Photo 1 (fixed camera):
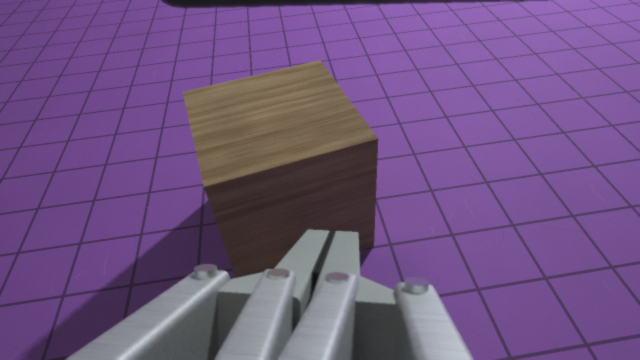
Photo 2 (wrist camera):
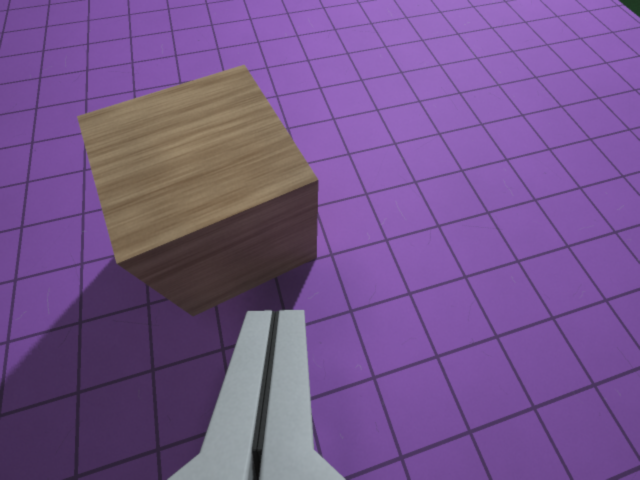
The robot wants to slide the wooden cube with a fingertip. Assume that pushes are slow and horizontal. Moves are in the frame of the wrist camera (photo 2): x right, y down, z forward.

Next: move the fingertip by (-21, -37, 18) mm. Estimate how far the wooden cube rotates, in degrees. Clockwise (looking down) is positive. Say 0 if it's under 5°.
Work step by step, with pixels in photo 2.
The push goes from (277, 337) to (222, 213).
In photo 2, it goes mostly up.
The center of mass is at (217, 198). Projected to the push's height, it's at (201, 166).
The push's line passes through the center of mass.
Pushing up, through the center of mass, slides it with almost no turn.
Answer: 0

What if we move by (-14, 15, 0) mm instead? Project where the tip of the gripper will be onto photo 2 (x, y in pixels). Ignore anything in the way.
(229, 390)

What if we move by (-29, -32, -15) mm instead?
(152, 222)
